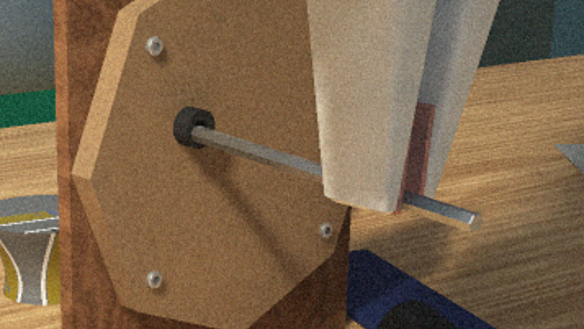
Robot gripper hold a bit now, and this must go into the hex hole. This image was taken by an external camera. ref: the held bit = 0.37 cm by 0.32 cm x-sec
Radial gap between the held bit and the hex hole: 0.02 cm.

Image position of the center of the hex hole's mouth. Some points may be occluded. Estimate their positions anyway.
(201, 129)

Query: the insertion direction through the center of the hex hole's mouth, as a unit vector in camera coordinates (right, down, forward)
[-0.70, -0.27, 0.66]

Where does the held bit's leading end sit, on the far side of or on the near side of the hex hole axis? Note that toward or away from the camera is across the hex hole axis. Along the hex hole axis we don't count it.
Near side

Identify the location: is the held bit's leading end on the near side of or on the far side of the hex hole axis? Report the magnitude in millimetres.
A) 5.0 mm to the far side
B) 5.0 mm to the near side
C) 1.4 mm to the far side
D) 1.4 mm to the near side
D

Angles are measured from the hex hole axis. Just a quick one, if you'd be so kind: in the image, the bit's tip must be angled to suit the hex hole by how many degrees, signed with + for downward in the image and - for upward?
+2°

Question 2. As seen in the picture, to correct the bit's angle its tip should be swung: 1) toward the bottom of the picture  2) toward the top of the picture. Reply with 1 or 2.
1

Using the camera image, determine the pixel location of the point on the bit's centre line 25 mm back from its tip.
(267, 156)

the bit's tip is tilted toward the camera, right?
no

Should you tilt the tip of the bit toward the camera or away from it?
toward

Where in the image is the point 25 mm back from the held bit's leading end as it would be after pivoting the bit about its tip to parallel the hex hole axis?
(278, 154)

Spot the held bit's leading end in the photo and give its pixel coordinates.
(196, 133)

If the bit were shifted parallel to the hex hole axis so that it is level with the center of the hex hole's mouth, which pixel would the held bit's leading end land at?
(195, 133)

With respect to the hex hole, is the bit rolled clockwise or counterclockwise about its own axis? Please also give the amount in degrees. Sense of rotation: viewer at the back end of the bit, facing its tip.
Can't tell exactly from this view: probably between 31° clockwise and 2° counterclockwise. A closer look or another angle would help.

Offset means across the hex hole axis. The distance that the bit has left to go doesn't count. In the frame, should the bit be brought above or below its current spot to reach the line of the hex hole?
Above

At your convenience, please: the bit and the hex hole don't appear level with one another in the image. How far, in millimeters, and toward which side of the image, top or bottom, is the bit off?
Toward the bottom, 1.1 mm

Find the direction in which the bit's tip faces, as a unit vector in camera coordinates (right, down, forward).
[-0.60, -0.30, 0.74]

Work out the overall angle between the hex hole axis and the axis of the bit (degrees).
7

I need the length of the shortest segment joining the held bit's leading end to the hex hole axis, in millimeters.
1.8
